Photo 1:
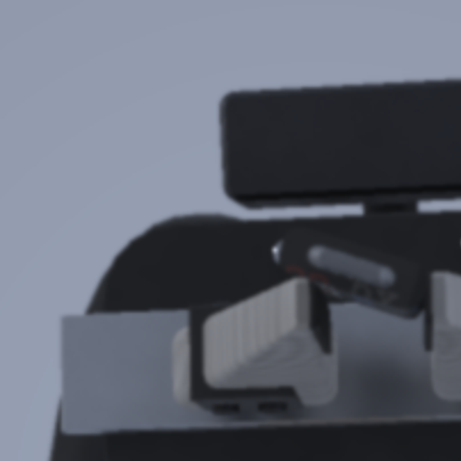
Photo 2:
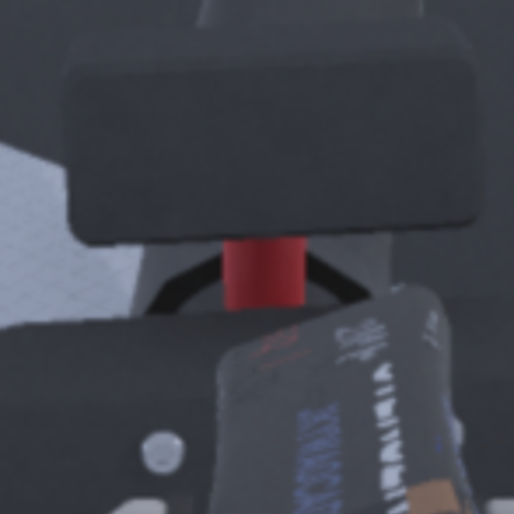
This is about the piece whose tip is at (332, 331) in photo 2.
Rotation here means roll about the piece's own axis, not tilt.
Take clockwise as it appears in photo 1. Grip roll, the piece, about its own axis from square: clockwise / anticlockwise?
Clockwise
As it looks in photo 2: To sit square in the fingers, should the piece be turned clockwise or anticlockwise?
Clockwise
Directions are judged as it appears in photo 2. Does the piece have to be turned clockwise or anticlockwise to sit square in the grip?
Clockwise
